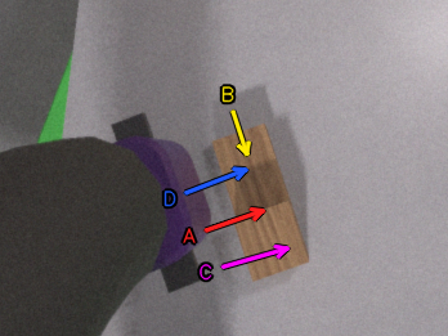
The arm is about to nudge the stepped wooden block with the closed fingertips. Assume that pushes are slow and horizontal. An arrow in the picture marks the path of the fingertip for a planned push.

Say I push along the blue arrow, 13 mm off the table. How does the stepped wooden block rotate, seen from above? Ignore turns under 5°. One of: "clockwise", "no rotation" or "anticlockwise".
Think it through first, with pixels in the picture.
The push goes from (186, 192) to (245, 169).
In the picture, it goes mostly right.
The center of mass is at (263, 210).
The push's line passes above the center of mass.
Pushing right, above the center of mass, turns it clockwise.
Answer: clockwise
